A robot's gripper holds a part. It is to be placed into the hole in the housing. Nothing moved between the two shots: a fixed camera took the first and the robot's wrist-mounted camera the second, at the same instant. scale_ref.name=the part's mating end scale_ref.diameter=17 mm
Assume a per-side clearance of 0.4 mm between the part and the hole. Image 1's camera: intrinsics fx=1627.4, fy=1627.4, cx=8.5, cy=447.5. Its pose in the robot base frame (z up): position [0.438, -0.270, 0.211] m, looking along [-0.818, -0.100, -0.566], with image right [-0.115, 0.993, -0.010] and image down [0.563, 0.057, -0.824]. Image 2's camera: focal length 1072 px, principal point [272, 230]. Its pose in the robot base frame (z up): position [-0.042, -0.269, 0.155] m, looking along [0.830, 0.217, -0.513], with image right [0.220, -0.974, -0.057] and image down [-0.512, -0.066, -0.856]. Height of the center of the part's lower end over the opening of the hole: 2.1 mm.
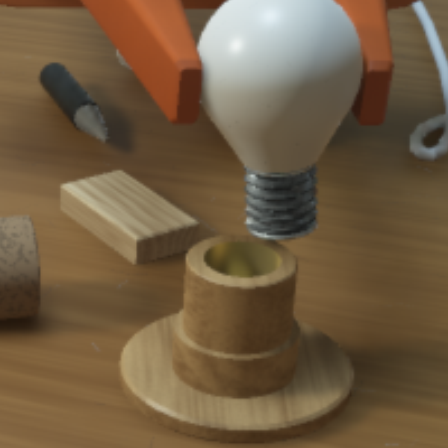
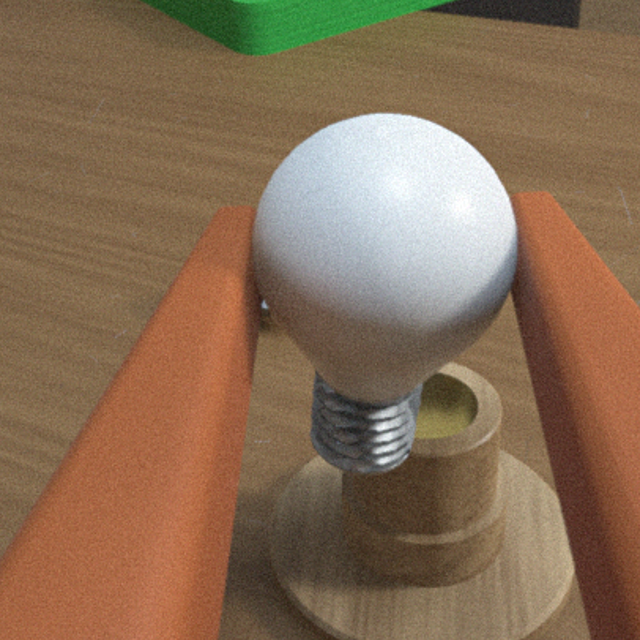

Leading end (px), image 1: [281, 227]
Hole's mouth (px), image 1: [242, 259]
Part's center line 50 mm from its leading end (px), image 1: [276, 17]
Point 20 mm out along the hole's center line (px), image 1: [248, 179]
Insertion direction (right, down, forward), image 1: [0.01, 0.82, 0.57]
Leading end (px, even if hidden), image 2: [361, 438]
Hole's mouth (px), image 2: [425, 403]
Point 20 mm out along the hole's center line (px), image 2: [427, 307]
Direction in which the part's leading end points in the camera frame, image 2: [-0.03, 0.81, 0.58]
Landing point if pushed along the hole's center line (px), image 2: [361, 448]
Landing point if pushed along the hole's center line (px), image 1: [281, 235]
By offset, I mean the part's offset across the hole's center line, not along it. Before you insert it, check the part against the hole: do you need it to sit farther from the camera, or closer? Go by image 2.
Farther
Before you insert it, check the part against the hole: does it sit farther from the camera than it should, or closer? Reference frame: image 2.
Closer
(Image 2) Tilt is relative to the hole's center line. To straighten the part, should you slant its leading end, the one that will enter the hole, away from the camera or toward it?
toward
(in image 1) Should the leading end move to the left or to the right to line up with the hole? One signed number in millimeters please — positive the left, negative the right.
8.5
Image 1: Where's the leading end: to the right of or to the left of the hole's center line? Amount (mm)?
Right, 8.5 mm
